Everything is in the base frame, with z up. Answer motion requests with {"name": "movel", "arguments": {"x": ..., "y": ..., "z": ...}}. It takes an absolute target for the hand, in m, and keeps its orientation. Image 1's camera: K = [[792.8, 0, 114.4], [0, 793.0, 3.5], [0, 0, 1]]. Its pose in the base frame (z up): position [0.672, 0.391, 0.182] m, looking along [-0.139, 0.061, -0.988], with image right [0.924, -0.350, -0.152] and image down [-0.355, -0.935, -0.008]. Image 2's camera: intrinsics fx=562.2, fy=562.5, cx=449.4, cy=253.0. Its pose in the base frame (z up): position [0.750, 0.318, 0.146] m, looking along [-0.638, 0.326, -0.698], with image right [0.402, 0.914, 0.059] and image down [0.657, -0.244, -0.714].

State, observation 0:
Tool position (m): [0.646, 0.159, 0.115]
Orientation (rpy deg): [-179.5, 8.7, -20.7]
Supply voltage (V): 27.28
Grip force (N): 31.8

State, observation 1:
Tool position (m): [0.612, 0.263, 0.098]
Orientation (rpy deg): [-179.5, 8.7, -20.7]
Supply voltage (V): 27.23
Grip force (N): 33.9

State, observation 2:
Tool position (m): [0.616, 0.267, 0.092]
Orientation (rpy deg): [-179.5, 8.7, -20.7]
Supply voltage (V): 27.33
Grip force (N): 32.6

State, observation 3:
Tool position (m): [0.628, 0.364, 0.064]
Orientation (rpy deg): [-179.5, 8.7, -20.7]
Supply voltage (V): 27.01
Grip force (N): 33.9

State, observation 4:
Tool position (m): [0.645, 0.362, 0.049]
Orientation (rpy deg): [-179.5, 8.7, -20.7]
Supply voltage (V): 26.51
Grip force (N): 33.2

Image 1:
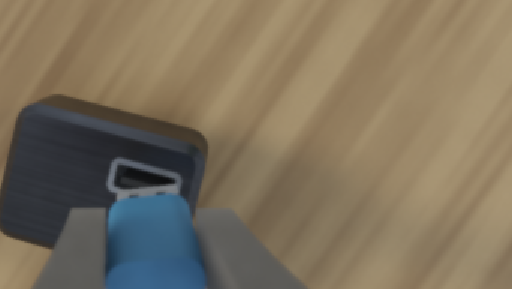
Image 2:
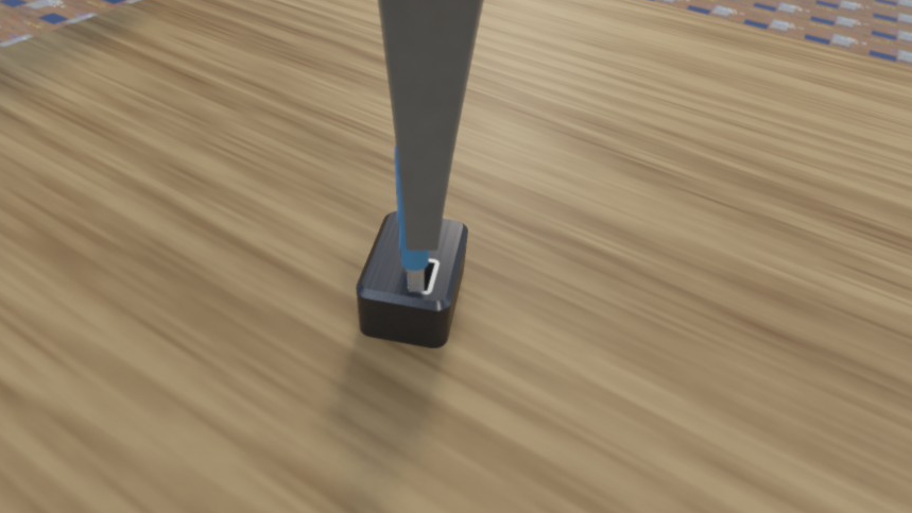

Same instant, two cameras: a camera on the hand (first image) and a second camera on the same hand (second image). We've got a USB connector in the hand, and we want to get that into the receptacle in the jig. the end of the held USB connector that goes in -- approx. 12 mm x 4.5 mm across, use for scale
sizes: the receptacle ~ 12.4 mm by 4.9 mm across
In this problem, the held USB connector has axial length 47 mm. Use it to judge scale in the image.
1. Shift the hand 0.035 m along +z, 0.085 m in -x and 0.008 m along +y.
{"name": "movel", "arguments": {"x": 0.560, "y": 0.370, "z": 0.084}}
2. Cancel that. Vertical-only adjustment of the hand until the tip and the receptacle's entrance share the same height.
{"name": "movel", "arguments": {"x": 0.645, "y": 0.362, "z": 0.048}}
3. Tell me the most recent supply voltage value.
26.51 V
